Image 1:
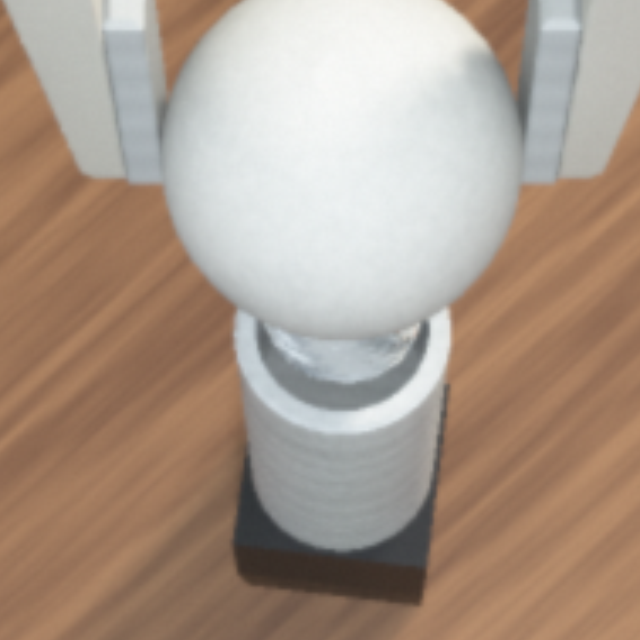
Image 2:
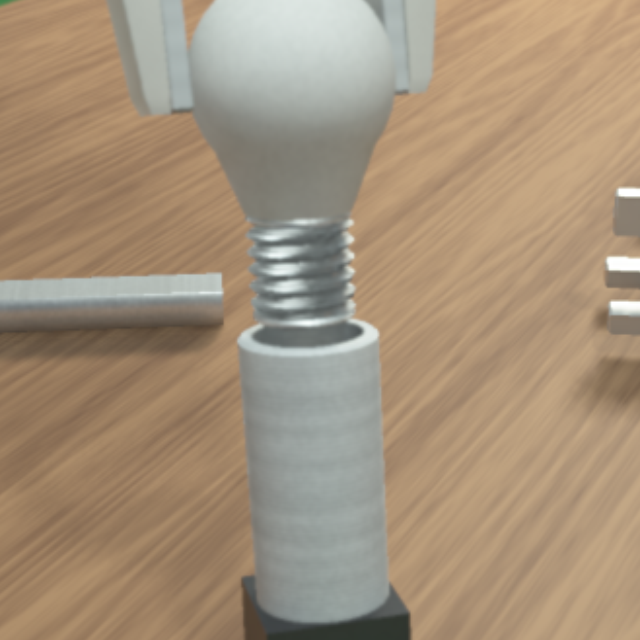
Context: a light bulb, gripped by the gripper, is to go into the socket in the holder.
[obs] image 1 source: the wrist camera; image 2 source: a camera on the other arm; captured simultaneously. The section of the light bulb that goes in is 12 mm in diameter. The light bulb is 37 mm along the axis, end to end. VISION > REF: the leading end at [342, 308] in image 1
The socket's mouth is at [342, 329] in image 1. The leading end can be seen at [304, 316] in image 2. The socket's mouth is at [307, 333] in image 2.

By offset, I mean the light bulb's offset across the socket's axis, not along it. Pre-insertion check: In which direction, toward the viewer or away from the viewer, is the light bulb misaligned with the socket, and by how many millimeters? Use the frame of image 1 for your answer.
Away from the viewer, 1 mm
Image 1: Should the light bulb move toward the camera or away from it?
toward
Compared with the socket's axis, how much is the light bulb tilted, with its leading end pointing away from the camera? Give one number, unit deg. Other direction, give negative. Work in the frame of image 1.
1
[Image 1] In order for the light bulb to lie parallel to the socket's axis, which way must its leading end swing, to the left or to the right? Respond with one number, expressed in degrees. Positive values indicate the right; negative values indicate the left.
0
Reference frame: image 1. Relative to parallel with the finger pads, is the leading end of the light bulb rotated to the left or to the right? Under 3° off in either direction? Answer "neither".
neither
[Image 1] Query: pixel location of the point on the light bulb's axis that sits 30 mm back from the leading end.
[342, 128]
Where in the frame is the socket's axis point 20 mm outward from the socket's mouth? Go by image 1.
[342, 216]
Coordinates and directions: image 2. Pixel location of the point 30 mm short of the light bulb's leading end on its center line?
[289, 37]
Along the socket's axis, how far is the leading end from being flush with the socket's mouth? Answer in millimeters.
2 mm
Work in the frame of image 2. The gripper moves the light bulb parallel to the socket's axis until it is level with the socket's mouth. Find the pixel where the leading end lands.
[304, 331]
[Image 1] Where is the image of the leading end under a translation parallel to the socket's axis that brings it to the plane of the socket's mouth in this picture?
[342, 317]
